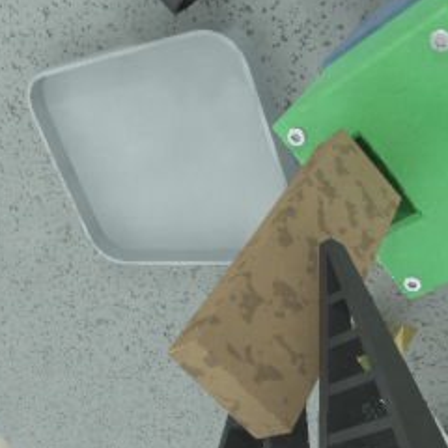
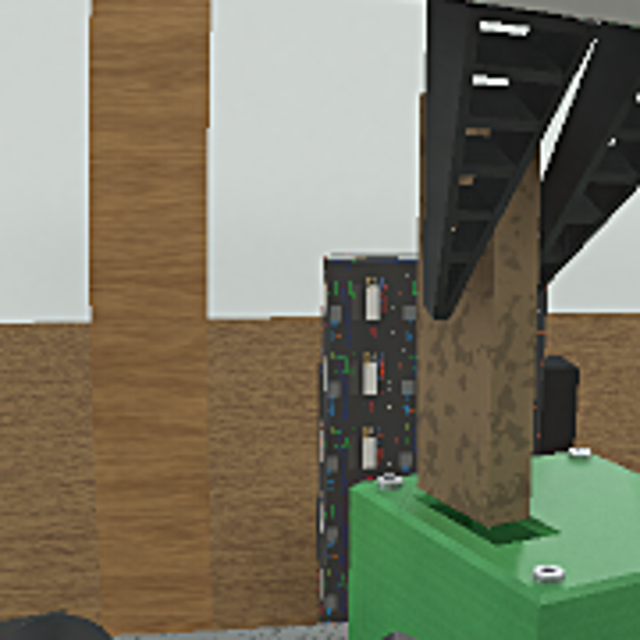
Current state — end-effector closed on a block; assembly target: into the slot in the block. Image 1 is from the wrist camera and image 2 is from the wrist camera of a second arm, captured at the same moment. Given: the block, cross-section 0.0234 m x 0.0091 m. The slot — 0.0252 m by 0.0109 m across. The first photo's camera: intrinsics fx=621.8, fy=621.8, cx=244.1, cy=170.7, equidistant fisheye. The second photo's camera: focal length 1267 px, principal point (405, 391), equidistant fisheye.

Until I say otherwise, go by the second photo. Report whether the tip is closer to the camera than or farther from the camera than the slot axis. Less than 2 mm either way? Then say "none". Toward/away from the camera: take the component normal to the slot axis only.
farther
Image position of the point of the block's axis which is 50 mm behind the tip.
(476, 231)
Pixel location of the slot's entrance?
(485, 514)
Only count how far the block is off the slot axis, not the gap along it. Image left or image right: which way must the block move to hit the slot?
Image right
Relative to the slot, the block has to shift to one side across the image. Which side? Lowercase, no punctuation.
right
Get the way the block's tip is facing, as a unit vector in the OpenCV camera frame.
[0.00, 0.96, 0.28]
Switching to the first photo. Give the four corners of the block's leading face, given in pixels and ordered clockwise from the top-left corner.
(317, 144), (343, 127), (401, 197), (375, 212)
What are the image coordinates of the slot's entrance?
(371, 186)
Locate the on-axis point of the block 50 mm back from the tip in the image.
(283, 304)
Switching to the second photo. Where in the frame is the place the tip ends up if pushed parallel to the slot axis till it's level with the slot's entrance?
(471, 505)
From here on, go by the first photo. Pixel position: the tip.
(359, 171)
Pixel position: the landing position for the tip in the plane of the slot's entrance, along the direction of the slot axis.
(360, 170)
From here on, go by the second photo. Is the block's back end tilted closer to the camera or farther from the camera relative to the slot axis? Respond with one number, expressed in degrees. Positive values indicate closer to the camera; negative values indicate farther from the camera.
2
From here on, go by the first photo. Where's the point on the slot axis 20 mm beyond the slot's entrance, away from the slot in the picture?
(349, 229)
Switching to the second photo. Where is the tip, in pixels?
(471, 502)
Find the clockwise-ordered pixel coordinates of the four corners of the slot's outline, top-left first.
(423, 498), (473, 490), (551, 532), (499, 541)
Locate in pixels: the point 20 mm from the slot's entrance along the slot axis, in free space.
(491, 407)
